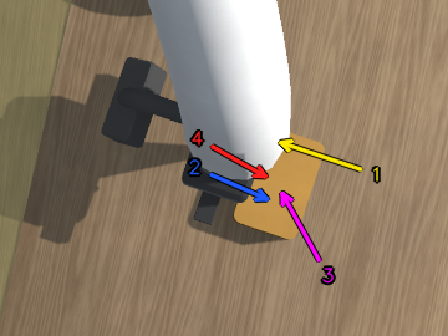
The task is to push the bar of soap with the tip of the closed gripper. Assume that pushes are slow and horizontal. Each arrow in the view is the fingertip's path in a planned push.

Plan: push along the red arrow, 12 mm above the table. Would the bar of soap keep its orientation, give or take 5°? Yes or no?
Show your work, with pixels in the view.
The push goes from [212, 146] to [265, 176].
In the view, it goes mostly right.
The center of mass is at [277, 183].
The push's line passes through the center of mass.
Pushing right, through the center of mass, slides it with almost no turn.
Answer: Yes
